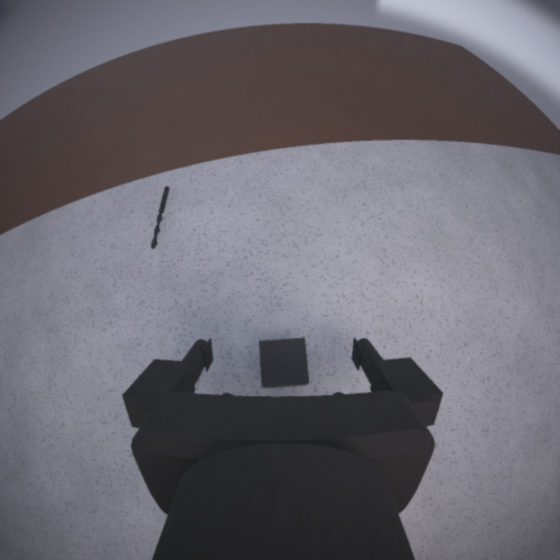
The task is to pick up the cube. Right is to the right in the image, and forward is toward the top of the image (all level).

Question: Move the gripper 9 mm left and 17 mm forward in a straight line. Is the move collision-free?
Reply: Yes.
